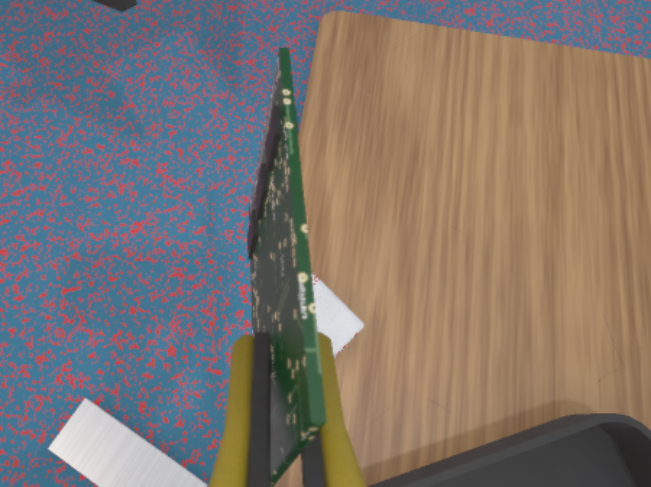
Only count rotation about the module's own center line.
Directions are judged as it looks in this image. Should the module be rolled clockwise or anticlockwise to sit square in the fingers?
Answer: anticlockwise

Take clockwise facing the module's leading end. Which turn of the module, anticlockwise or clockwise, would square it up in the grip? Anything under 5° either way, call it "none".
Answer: clockwise

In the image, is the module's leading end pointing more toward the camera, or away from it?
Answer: away
